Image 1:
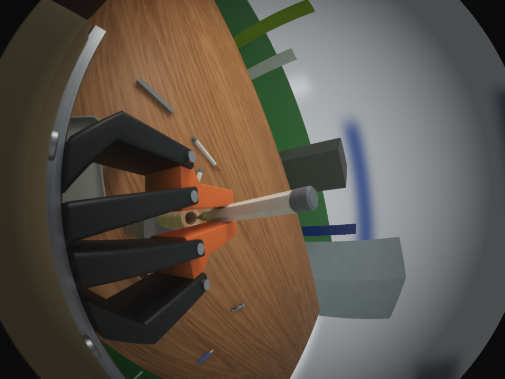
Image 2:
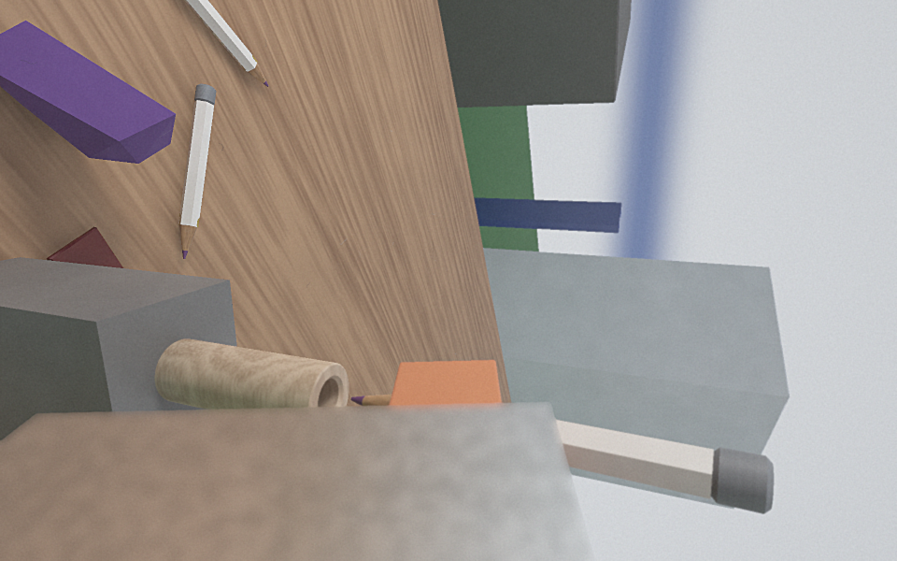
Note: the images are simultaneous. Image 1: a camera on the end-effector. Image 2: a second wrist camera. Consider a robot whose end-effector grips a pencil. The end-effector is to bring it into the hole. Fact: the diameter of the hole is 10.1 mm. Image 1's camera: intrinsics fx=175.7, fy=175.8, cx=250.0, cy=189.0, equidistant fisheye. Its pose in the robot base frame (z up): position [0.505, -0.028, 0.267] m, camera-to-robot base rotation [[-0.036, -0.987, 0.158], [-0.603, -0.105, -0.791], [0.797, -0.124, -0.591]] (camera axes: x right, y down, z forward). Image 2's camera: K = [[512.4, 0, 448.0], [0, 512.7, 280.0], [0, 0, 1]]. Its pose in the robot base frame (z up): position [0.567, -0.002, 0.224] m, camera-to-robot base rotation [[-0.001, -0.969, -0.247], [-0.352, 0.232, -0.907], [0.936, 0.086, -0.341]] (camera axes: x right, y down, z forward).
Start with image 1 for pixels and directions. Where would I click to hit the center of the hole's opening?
(191, 218)
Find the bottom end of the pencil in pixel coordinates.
(196, 217)
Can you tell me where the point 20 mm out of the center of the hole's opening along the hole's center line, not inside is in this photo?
(207, 218)
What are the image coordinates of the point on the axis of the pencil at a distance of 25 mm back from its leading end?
(214, 215)
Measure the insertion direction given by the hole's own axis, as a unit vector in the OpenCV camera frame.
[-0.80, 0.12, 0.59]
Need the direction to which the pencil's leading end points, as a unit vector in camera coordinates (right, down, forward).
[-0.71, 0.20, 0.68]
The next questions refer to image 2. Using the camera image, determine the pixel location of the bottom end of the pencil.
(352, 398)
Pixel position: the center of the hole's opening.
(331, 398)
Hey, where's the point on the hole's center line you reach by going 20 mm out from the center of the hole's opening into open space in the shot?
(401, 412)
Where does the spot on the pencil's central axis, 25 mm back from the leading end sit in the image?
(437, 416)
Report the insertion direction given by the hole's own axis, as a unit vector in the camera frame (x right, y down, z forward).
[-0.94, -0.09, 0.34]
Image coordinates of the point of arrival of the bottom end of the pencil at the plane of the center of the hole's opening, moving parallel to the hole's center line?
(332, 395)
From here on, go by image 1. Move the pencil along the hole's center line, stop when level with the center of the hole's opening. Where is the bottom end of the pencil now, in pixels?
(192, 217)
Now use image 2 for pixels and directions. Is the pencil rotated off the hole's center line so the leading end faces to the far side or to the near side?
far side
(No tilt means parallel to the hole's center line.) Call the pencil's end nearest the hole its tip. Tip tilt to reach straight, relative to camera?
8° toward the camera.
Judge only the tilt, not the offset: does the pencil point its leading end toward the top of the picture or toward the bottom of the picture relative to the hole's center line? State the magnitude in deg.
1° up
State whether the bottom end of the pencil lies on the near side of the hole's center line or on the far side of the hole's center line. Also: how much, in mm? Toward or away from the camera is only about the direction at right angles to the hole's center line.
0.5 mm to the far side
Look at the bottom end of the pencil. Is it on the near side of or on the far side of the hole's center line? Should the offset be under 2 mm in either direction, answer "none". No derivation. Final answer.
none
